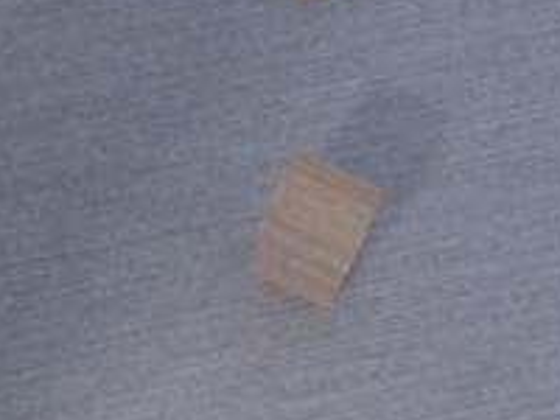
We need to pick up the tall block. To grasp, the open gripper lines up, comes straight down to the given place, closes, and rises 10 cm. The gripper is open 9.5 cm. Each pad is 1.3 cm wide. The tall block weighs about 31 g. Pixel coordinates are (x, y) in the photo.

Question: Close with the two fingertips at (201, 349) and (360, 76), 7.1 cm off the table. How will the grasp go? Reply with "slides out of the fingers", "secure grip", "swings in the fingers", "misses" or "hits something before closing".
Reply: secure grip
